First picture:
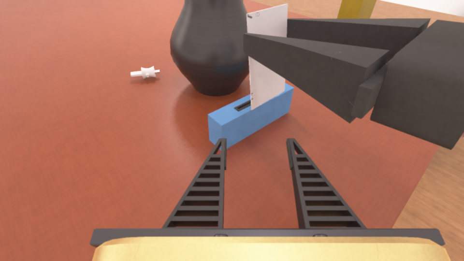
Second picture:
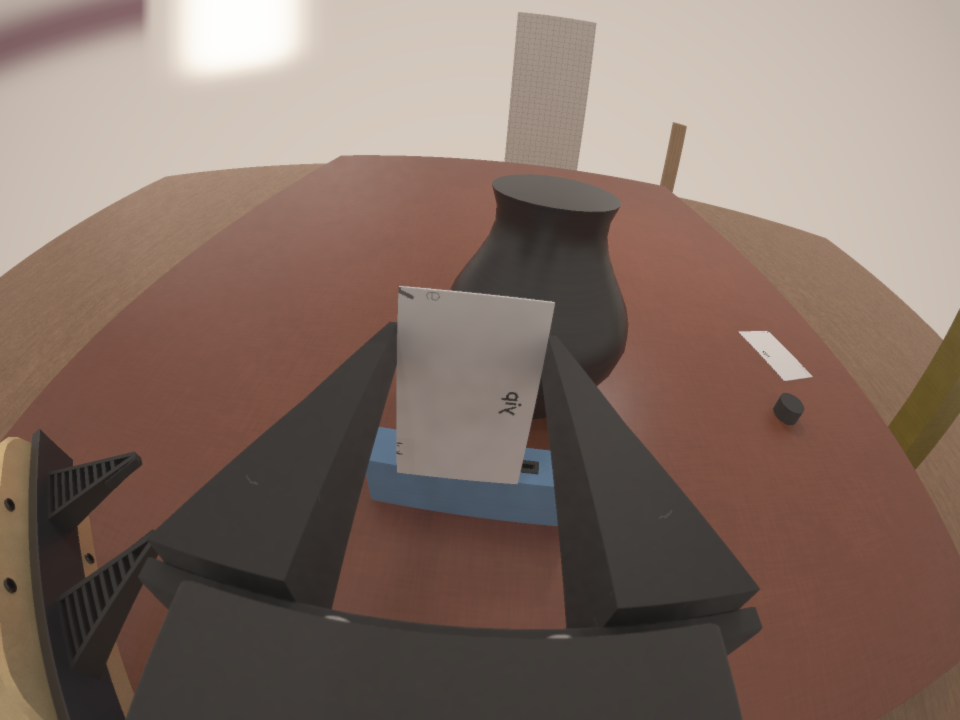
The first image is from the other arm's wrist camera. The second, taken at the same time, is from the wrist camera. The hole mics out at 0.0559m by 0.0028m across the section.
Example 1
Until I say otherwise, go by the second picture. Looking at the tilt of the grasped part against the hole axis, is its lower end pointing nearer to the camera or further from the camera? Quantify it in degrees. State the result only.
10° nearer

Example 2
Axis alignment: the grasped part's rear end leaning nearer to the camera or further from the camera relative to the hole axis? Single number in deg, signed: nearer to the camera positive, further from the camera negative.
-10

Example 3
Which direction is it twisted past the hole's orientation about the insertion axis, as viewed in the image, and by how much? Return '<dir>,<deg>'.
counterclockwise,5

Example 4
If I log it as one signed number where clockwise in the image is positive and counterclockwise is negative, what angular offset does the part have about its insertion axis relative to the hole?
-5°

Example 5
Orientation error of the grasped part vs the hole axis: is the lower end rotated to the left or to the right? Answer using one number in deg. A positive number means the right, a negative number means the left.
-1

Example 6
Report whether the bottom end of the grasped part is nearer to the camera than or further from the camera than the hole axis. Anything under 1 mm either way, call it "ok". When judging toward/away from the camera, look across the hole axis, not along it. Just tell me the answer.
Nearer

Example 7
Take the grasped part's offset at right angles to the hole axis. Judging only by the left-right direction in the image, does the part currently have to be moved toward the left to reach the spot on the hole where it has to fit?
No

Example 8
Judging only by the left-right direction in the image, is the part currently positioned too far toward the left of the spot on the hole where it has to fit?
Yes
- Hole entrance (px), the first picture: [256, 99]
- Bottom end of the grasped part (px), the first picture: [268, 99]
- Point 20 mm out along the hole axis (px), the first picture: [257, 84]
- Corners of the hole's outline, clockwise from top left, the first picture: [237, 107], [271, 90], [273, 91], [238, 108]
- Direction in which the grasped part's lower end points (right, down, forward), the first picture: [0.08, 0.84, 0.54]
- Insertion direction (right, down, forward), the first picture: [-0.02, 0.75, 0.66]
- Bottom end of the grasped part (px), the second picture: [457, 478]
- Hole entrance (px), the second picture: [480, 459]
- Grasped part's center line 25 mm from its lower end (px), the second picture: [461, 435]
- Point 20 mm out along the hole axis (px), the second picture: [483, 434]
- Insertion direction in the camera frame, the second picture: [-0.07, 0.79, 0.60]
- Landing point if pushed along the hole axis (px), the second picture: [456, 499]
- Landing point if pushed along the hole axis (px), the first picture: [267, 112]
